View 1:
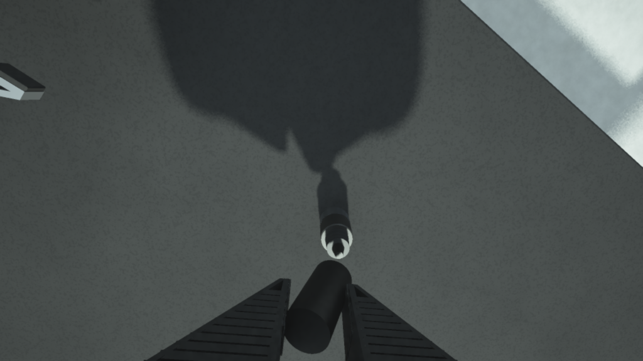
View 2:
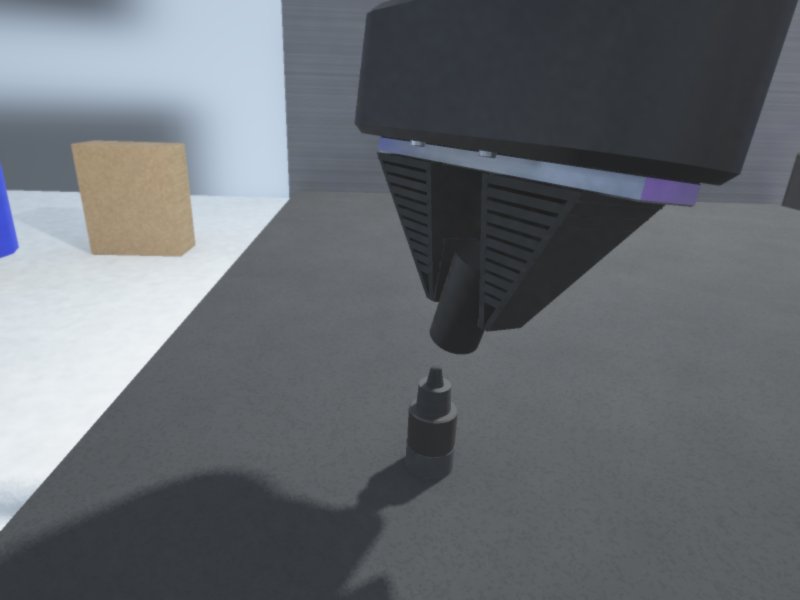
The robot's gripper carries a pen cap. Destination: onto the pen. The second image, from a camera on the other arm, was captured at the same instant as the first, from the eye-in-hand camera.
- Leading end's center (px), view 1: [332, 277]
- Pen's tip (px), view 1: [339, 255]
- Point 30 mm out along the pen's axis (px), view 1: [343, 291]
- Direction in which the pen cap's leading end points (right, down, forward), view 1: [0.29, -0.20, 0.93]
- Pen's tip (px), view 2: [436, 367]
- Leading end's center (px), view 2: [454, 337]
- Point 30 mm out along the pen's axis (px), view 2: [441, 294]
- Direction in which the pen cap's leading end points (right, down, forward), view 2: [-0.20, 0.78, 0.60]
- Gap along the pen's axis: 13 mm
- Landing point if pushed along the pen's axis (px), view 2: [451, 368]
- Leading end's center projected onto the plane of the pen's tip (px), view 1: [331, 262]
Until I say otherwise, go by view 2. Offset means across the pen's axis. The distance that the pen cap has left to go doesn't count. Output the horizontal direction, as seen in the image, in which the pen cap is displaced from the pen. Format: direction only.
right
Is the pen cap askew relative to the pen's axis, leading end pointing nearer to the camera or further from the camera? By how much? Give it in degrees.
15° further
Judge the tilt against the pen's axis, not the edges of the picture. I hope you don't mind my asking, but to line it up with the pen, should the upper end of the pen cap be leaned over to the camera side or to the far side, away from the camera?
Far side
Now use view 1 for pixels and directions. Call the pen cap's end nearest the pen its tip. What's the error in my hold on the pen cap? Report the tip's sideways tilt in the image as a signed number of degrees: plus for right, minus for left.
18°
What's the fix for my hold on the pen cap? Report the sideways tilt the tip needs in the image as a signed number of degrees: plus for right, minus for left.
-18°
